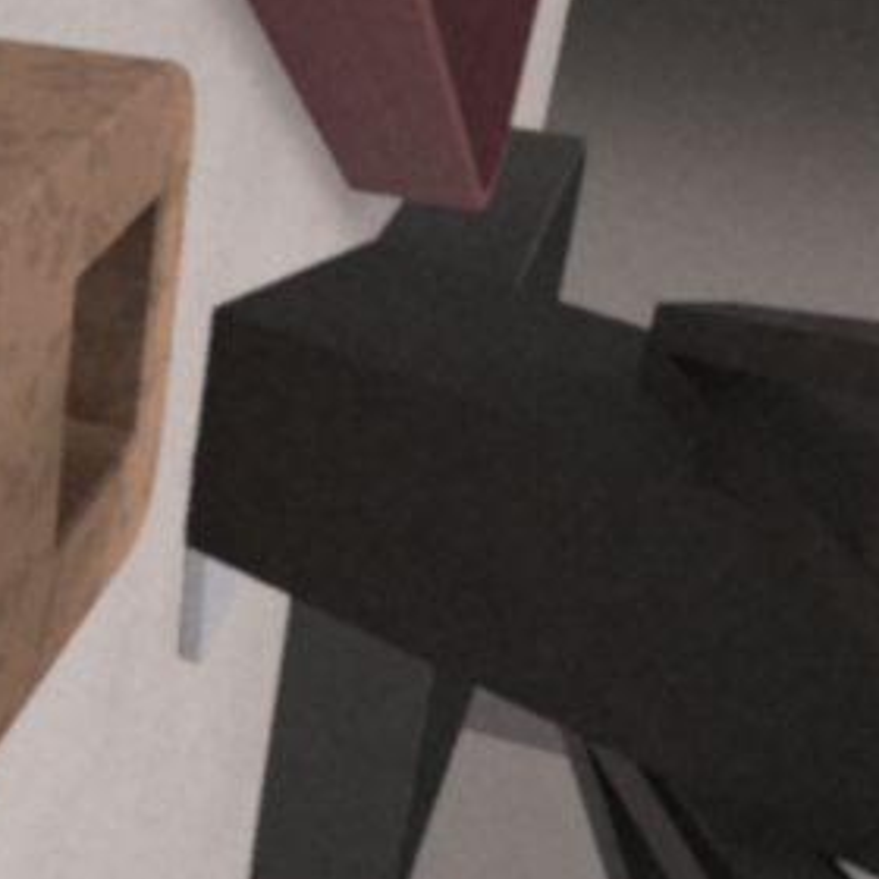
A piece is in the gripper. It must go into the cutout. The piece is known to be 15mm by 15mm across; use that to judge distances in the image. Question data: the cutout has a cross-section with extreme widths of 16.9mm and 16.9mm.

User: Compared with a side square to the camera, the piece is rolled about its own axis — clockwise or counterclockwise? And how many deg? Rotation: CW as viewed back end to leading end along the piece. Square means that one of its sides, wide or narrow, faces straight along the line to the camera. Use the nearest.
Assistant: counterclockwise, 29°

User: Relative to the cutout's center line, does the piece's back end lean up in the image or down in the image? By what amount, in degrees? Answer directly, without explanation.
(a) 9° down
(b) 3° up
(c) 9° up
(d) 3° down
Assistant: a

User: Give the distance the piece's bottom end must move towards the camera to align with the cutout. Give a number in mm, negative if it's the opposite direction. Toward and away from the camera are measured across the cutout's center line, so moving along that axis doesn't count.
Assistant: -0.8

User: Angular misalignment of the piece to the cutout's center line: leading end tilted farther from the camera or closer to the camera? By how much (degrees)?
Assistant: farther, 19°

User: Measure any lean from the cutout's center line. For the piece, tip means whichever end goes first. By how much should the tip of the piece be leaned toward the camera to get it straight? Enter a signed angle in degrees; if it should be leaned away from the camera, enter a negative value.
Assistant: 19°

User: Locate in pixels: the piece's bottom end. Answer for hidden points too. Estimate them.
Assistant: (272, 388)

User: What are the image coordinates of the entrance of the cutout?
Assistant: (112, 365)

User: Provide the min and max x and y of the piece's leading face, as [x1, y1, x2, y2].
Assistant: [182, 245, 359, 534]

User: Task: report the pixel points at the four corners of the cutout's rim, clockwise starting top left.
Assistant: (166, 191), (142, 433), (55, 549), (77, 283)

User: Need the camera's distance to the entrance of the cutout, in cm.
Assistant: 12.0 cm

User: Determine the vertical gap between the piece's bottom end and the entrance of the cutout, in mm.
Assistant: 9.6 mm

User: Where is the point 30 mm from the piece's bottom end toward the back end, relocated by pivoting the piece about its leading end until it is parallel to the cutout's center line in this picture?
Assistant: (871, 510)

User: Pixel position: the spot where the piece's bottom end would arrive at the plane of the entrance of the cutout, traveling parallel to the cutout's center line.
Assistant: (111, 356)
